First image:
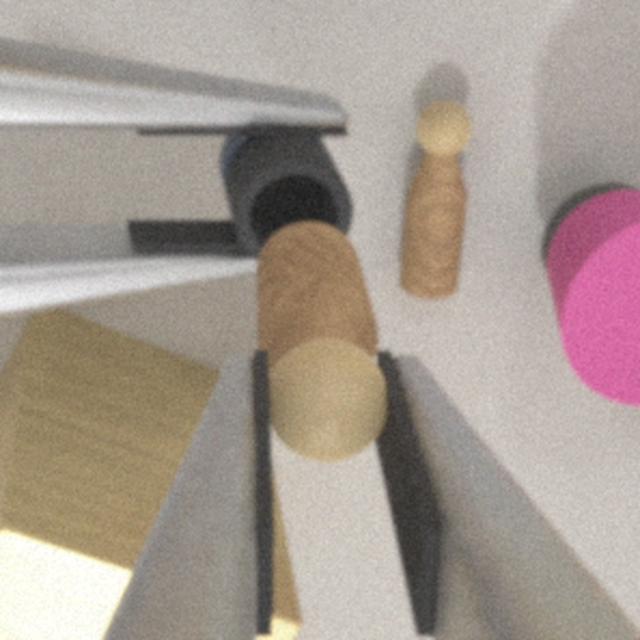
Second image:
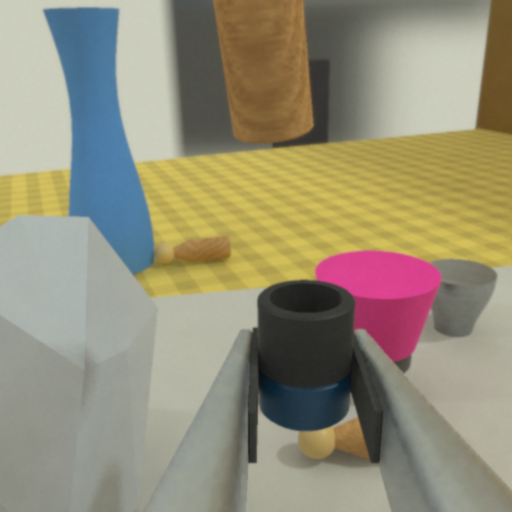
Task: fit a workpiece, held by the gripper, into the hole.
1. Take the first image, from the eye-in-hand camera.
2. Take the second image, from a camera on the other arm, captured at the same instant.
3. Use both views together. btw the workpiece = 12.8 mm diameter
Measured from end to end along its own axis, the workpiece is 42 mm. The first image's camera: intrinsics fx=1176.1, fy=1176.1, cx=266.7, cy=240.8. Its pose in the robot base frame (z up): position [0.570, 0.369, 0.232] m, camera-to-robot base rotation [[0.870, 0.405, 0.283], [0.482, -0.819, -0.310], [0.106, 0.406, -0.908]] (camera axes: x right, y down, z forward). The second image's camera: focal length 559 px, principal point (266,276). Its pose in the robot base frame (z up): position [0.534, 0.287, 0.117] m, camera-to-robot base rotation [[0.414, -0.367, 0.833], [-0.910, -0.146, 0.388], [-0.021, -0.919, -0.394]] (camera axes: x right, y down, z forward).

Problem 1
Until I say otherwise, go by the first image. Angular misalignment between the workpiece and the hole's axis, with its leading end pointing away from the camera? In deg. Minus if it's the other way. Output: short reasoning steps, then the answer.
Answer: If it were straight, the workpiece would be seen about 28° from end-on
It's seen about 19° from end-on
Its rear end leans 28 - 19 = 9° toward the camera, so its leading end points away from the camera
Final answer: 9

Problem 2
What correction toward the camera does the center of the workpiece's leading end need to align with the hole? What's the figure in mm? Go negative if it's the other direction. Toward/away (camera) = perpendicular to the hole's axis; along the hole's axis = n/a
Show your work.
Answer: The first image: leading end at (308,270), hole at (294,216)
The second image: leading end at (273,132), hole at (306,297)
Let g be the gap along the axis, d the offset away from the first image's camera, and s the offset to the right in the first image
s ≈ -0.7 mm
In the first image it looks 6.8 mm out along the axis: 0.43 g + 0.9 d = 6.8
In the second image it looks 26.2 mm out along the axis: 0.91 g + 0.19 d + 0.36 s = 26.2
Solving: g = 30.5 mm, d = -7.0 mm
Final answer: -7.0

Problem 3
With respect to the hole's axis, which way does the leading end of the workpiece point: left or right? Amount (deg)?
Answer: right, 4 degrees
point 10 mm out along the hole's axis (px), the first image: (304,245)
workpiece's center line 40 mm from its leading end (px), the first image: (329,415)
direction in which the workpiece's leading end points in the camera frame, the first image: [-0.01, -0.31, 0.95]
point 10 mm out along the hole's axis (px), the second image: (306,246)
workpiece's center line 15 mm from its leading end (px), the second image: (261,31)
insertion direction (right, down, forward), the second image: [0.01, 0.93, 0.37]
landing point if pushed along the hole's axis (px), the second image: (274,305)
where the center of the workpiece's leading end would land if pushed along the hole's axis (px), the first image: (274,179)

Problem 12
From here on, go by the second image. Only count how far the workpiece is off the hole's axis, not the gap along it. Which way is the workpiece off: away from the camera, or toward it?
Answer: toward

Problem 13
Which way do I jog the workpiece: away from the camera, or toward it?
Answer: away
